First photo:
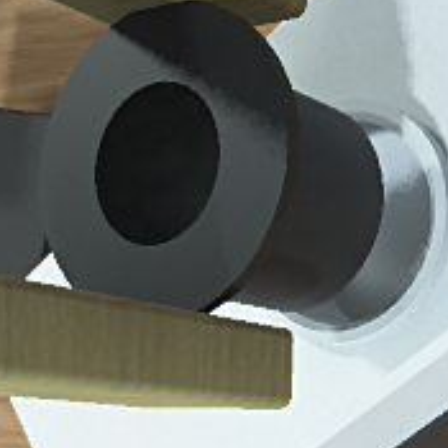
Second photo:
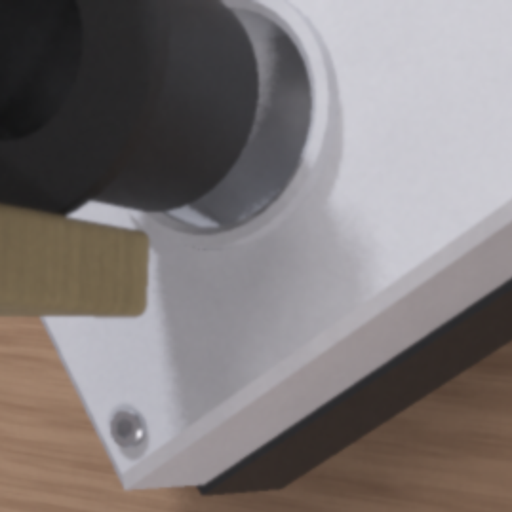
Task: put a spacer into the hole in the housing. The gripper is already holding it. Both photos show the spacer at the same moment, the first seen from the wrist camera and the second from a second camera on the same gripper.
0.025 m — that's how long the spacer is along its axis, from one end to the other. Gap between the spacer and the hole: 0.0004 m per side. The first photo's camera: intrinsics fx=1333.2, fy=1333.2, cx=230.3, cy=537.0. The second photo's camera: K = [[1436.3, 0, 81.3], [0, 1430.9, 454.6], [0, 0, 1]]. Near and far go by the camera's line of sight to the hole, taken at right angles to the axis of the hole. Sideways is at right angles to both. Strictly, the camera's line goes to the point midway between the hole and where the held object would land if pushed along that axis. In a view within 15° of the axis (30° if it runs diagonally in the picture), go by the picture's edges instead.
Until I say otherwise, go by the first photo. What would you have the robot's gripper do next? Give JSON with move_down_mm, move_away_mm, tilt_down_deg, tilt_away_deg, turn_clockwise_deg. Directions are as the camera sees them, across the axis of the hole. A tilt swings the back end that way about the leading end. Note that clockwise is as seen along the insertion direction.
{"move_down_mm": 0.0, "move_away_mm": 0.1, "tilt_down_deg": 0, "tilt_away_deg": 0, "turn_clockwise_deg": 0}
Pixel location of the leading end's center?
(294, 208)
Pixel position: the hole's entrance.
(337, 222)
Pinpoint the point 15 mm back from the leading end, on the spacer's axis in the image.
(216, 183)
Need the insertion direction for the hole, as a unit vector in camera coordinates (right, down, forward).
[0.59, -0.02, 0.81]
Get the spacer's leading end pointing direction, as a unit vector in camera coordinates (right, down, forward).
[0.59, -0.02, 0.81]
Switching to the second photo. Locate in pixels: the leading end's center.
(161, 100)
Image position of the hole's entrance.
(209, 116)
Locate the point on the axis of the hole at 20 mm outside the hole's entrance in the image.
(106, 83)
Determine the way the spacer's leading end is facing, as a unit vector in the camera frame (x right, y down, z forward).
[0.59, -0.02, 0.81]
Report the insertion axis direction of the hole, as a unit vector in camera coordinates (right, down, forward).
[0.59, -0.02, 0.81]
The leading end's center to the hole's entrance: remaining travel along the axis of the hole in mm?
9.7 mm
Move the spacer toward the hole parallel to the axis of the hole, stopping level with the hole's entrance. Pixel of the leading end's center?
(208, 116)
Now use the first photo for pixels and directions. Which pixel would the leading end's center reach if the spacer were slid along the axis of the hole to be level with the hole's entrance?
(338, 222)
